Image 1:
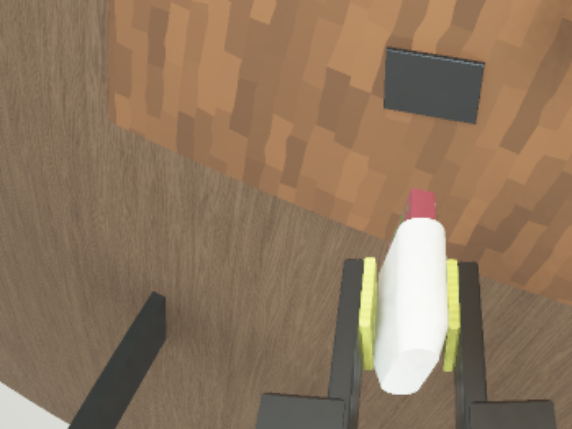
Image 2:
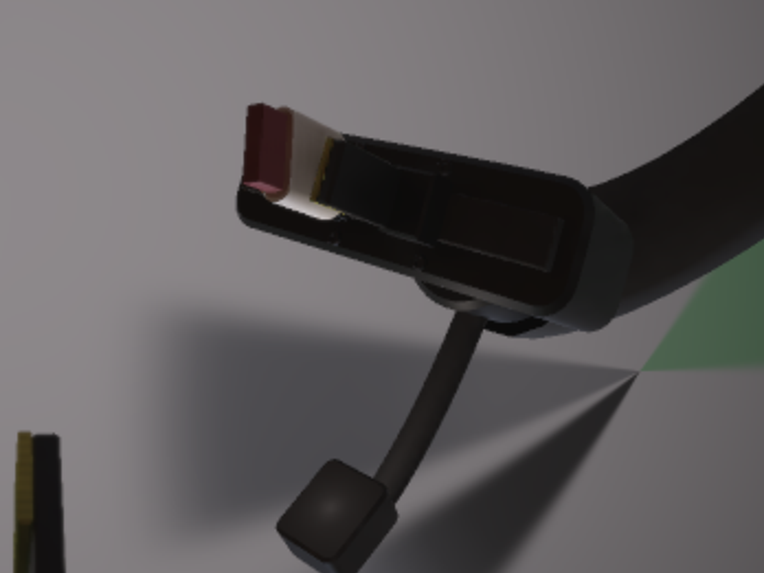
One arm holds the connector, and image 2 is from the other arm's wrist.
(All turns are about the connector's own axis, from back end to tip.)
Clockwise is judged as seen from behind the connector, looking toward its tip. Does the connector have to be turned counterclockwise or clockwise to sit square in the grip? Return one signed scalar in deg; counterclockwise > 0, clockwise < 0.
16
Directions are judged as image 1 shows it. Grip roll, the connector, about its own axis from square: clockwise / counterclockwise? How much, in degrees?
16° clockwise
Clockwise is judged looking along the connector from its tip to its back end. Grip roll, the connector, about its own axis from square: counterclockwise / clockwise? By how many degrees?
16° counterclockwise
